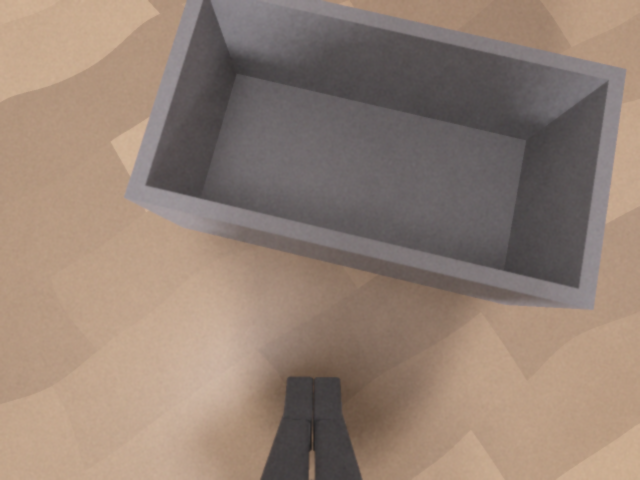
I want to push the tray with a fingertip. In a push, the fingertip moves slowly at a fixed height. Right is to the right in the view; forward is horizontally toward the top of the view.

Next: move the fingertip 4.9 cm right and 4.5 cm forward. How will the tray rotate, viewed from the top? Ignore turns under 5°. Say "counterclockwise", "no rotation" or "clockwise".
counterclockwise

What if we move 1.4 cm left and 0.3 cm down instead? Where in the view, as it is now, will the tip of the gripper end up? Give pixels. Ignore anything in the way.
(269, 391)

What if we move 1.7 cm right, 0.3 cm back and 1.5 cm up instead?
(374, 419)
